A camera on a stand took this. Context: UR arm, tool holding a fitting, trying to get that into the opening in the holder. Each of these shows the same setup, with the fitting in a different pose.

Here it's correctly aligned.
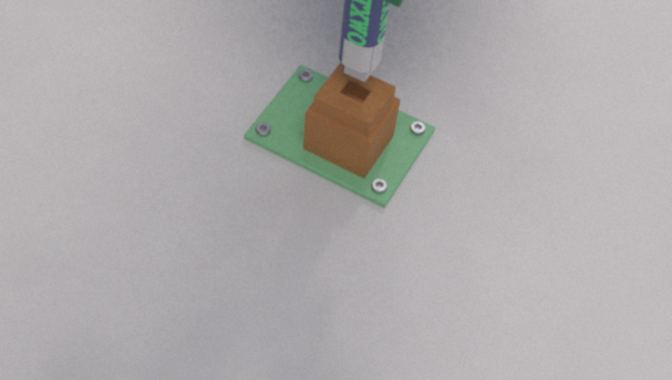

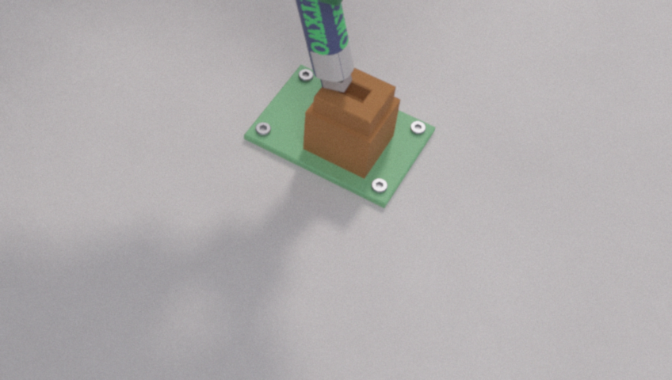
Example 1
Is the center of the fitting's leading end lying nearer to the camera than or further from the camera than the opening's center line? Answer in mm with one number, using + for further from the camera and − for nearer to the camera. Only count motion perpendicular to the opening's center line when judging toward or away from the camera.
0
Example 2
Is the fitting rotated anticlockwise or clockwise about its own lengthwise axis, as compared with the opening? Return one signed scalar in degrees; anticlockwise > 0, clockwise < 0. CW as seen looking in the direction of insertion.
2
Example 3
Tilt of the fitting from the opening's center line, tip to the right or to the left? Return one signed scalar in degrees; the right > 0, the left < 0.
14
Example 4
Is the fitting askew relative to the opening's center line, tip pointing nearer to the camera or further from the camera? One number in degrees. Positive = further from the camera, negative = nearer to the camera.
-5
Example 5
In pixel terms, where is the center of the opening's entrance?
[355, 90]
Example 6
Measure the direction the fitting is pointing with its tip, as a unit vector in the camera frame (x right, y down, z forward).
[0.17, 0.65, 0.74]
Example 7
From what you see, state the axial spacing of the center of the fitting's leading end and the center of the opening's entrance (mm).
2 mm
